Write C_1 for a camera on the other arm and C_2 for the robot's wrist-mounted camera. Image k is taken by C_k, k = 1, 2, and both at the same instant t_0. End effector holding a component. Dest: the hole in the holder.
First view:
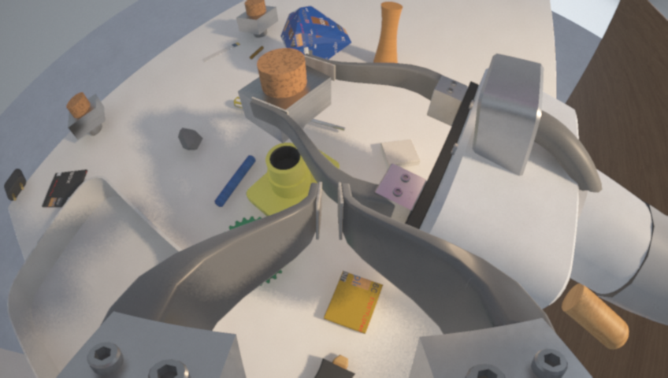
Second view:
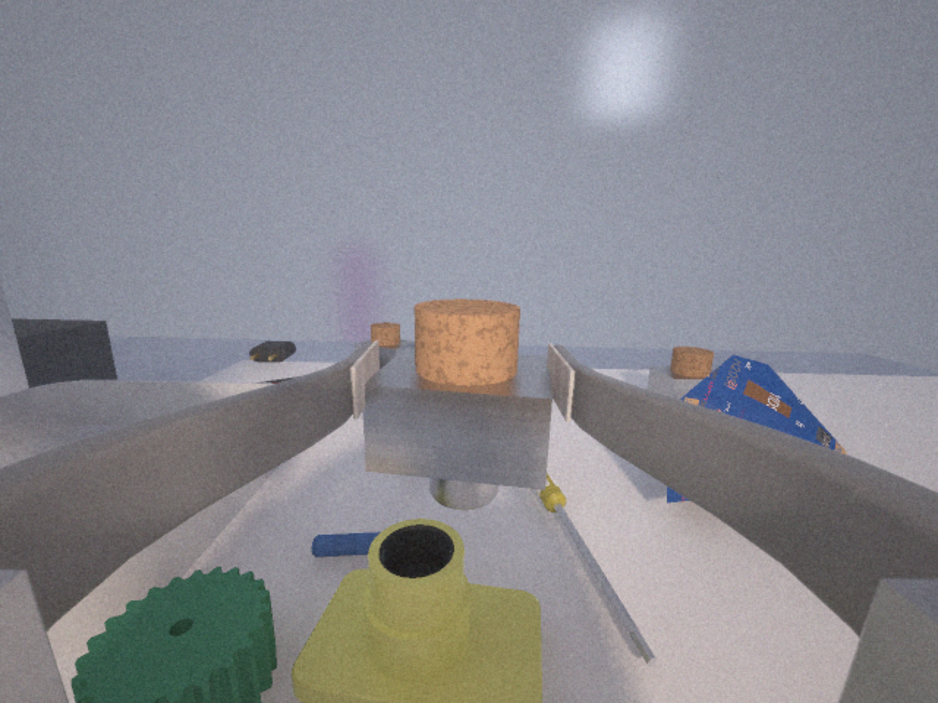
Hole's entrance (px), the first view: [284, 157]
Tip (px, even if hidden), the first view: [290, 125]
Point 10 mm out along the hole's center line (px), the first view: [282, 148]
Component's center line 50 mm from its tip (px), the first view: [281, 67]
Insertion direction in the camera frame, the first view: [0.02, 0.53, 0.85]
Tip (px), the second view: [463, 489]
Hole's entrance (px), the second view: [416, 549]
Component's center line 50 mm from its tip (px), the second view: [467, 324]
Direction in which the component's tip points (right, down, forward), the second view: [-0.02, 0.97, 0.26]
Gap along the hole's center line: 19.5 mm
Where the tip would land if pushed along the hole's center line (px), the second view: [462, 545]
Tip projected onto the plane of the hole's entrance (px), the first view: [293, 143]
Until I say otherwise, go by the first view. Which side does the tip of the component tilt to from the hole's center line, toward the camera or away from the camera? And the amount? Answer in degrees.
Away, 1°
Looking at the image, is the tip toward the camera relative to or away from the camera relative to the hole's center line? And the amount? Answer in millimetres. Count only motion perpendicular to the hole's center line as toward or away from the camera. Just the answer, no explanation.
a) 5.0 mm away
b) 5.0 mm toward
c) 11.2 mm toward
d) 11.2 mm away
d
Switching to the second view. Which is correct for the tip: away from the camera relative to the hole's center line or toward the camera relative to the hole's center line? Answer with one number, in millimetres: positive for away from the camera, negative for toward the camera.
1.0
